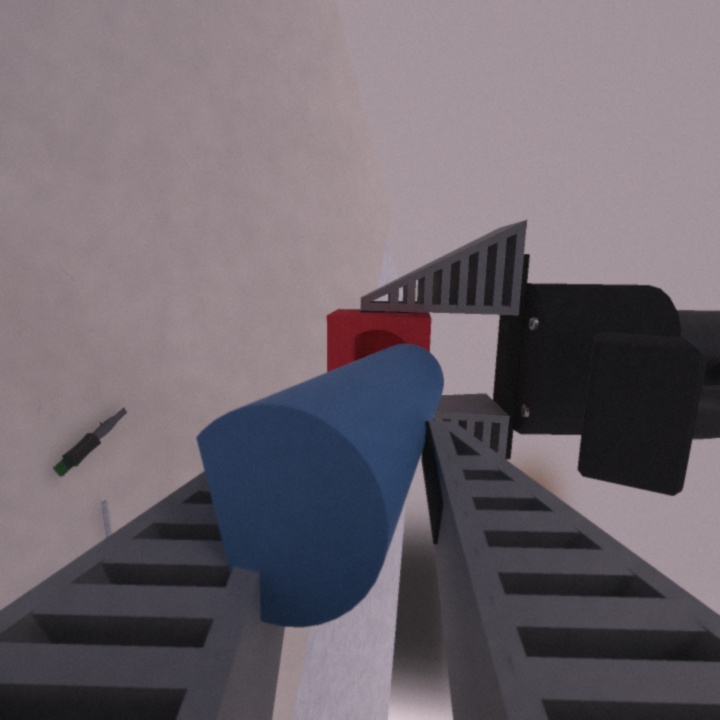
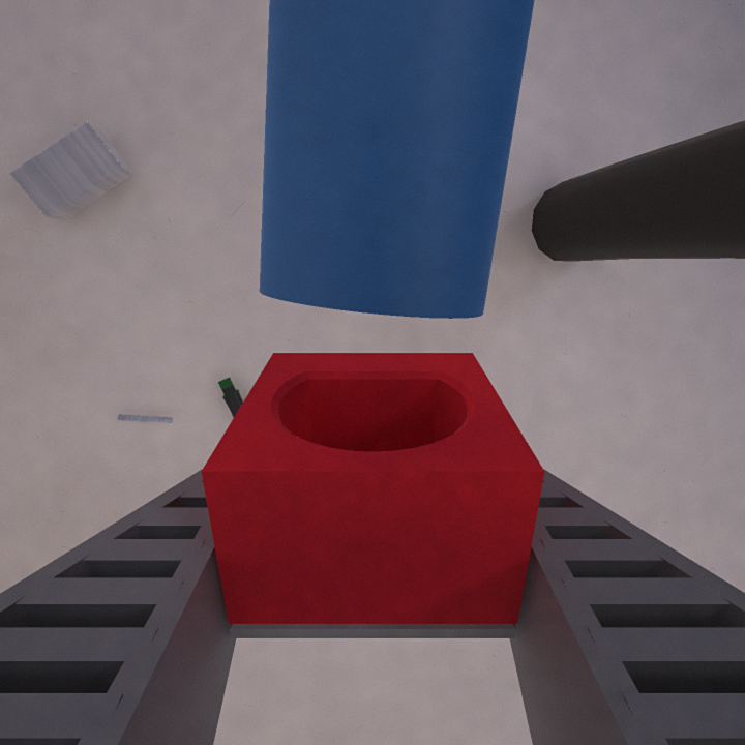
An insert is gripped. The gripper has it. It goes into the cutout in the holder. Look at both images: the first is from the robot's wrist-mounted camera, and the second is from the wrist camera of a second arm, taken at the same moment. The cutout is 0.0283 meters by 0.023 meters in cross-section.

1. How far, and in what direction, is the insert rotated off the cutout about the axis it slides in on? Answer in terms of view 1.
16 degrees counterclockwise
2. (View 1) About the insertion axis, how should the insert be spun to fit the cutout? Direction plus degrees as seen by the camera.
CW 16°
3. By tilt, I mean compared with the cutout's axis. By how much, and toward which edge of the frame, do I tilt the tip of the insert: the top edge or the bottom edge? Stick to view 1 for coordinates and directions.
6° toward the top edge
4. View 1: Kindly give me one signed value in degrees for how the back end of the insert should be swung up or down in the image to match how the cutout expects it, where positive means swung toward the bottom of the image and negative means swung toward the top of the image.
+6°
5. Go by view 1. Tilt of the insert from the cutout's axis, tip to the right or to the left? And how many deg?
8 deg right
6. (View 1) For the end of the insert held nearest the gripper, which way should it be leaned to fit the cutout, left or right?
right
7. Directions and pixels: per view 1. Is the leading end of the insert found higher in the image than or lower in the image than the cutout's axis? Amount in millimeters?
0 mm
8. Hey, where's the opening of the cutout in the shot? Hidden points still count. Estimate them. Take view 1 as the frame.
(377, 367)
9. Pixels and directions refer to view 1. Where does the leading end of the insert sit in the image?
(405, 381)
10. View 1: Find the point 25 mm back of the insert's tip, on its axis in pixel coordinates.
(392, 394)
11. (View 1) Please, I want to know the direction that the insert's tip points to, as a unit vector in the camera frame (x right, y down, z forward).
[0.25, -0.10, 0.96]
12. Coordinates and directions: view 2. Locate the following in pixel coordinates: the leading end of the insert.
(372, 300)
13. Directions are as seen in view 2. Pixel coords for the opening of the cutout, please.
(373, 396)
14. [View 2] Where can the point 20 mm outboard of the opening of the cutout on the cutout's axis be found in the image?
(373, 261)
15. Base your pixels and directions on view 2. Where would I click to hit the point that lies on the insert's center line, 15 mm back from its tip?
(386, 157)
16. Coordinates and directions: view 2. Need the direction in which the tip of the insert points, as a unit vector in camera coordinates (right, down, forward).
[-0.10, 0.96, 0.25]
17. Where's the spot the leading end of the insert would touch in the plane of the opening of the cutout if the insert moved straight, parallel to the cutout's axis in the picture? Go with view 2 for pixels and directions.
(372, 432)
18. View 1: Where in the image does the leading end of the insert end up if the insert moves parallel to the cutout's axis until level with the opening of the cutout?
(406, 369)
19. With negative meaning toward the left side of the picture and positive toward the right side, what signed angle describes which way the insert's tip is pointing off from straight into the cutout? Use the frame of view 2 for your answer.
-6°
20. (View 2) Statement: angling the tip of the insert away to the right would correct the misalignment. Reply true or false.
true
